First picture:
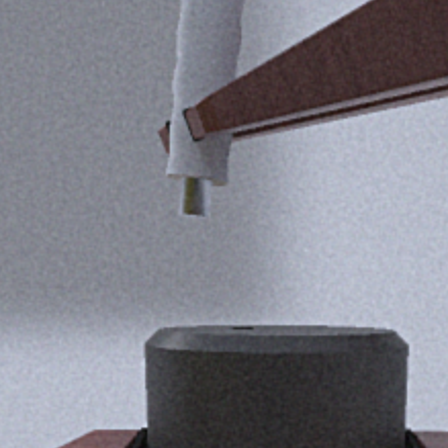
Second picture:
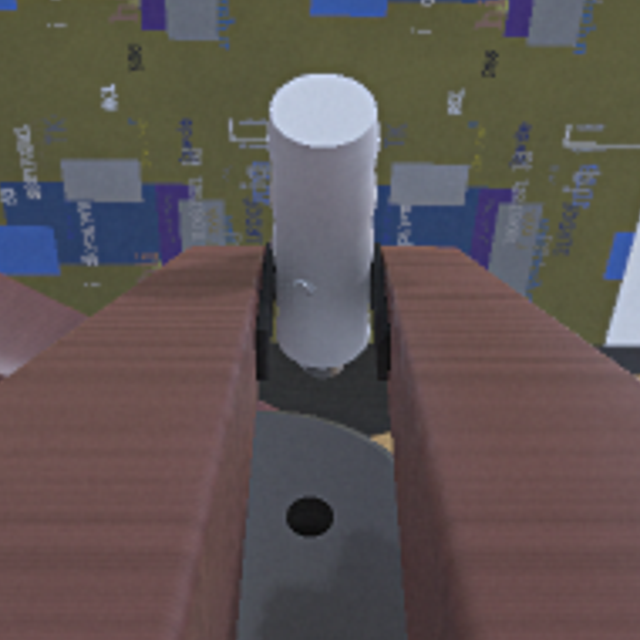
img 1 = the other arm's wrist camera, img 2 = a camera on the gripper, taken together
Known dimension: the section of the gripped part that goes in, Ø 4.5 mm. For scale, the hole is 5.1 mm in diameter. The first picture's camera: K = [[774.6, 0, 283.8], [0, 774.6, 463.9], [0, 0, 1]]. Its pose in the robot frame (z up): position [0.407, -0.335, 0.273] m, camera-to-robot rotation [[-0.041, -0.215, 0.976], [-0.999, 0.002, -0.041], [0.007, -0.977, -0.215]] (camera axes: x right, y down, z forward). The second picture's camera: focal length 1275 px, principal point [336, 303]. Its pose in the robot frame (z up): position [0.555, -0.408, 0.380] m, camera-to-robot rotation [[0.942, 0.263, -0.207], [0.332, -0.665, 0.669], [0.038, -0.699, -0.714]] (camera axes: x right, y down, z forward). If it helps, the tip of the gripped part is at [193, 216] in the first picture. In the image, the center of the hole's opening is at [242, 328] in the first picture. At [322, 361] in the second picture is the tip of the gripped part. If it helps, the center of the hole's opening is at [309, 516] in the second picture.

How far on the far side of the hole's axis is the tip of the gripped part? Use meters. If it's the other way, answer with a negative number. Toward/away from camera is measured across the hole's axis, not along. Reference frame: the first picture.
-0.001

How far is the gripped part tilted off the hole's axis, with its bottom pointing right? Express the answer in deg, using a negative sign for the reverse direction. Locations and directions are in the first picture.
-6.1

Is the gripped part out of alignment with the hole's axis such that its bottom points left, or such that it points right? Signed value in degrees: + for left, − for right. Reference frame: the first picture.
6.1

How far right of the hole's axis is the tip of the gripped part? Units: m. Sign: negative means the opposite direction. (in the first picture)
-0.007
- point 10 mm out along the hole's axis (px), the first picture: [241, 262]
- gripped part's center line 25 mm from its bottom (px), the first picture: [209, 35]
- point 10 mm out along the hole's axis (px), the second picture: [312, 458]
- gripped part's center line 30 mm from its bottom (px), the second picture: [323, 146]
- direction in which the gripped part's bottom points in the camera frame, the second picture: [-0.01, 0.62, 0.78]
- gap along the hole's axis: 0.017 m
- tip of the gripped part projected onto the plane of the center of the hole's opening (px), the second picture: [317, 461]
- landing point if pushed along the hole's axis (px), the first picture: [195, 328]

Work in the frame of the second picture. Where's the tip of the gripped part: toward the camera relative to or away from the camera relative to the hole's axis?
away

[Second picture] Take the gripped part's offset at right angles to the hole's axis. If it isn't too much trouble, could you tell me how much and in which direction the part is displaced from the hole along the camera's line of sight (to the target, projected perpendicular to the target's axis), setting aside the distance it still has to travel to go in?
7 mm away from the camera
